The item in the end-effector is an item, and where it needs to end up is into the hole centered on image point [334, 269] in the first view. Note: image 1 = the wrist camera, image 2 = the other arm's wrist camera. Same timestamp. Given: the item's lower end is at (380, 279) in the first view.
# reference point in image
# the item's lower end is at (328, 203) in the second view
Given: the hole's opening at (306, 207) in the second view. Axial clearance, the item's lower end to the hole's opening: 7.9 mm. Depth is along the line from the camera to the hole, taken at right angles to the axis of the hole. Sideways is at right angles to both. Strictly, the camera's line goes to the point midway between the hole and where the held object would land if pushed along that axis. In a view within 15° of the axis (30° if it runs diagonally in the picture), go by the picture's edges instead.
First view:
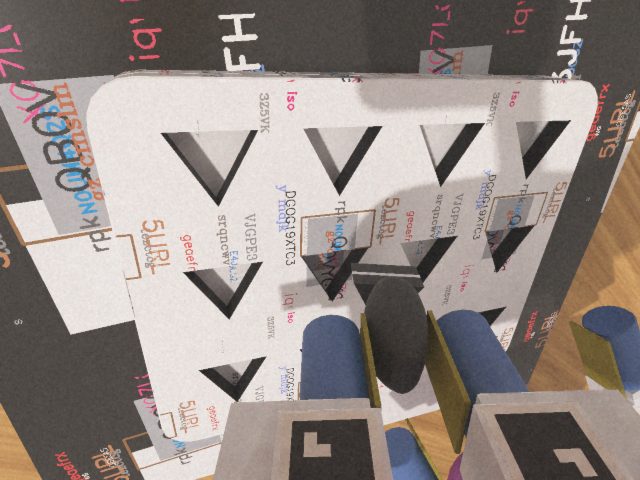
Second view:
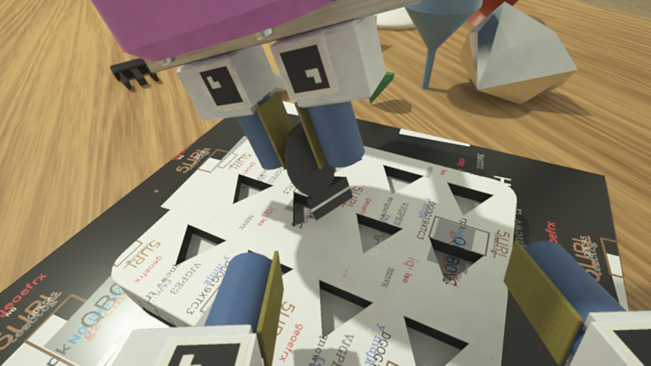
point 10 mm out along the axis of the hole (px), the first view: (346, 288)
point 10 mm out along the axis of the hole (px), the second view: (304, 191)
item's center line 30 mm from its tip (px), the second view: (304, 142)
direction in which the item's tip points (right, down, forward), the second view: [0.30, 0.78, 0.55]
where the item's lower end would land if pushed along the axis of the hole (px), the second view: (329, 216)
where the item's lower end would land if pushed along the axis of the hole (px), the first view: (368, 265)
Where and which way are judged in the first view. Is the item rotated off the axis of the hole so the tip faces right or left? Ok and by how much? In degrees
right, 14 degrees
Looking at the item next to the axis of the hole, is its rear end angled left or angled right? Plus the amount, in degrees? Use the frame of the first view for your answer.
left, 14 degrees
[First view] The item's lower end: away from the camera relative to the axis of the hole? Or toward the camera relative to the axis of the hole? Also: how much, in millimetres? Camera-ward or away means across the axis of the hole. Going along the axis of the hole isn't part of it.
away, 7 mm
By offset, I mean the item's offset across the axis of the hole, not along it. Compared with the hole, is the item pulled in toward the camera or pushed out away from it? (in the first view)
Pushed out
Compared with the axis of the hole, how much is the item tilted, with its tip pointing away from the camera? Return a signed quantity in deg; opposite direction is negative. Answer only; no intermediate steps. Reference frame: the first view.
11
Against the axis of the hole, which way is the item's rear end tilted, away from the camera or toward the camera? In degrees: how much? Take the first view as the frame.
toward, 11 degrees
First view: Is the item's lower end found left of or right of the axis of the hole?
right
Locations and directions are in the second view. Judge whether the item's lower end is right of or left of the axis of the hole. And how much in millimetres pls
right, 10 mm
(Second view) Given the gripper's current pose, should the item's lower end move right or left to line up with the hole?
left
